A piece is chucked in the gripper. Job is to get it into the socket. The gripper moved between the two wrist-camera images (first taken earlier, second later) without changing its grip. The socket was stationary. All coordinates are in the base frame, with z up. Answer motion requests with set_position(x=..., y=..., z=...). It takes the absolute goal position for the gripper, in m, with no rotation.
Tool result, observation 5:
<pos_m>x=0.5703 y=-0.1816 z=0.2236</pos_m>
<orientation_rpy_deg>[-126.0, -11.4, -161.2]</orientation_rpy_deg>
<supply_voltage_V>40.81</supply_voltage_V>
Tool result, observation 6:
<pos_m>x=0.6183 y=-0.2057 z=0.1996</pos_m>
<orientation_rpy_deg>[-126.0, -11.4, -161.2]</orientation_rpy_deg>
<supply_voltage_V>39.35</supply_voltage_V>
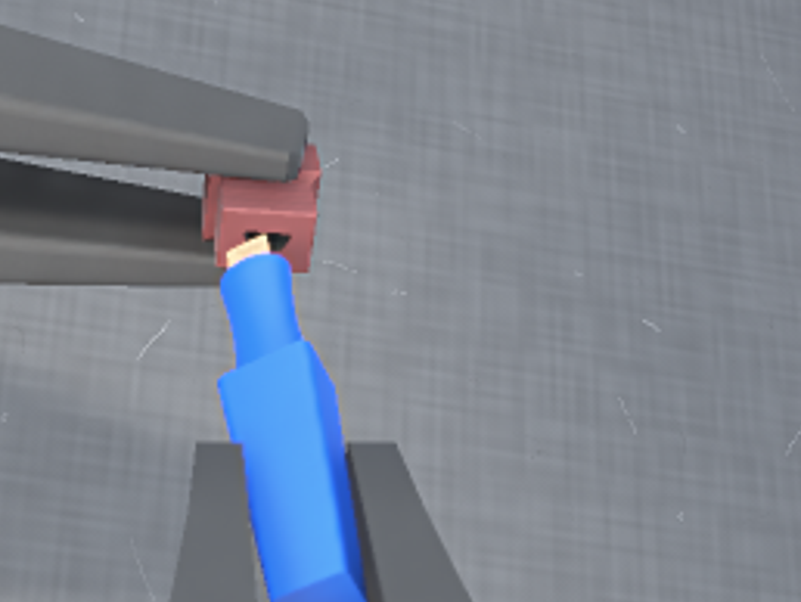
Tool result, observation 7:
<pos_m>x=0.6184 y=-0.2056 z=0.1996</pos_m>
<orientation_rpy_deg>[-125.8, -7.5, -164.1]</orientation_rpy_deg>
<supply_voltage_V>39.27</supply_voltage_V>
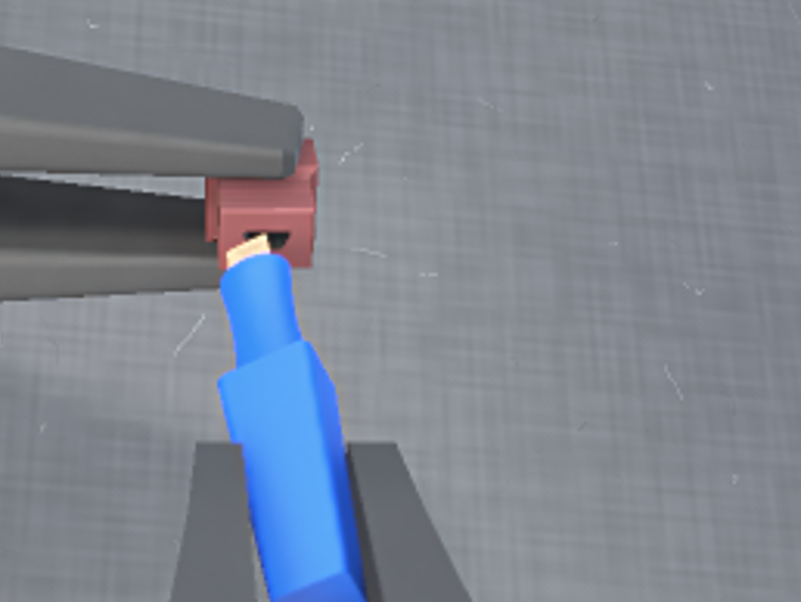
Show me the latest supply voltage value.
39.27 V
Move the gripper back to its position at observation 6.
set_position(x=0.6183, y=-0.2057, z=0.1996)
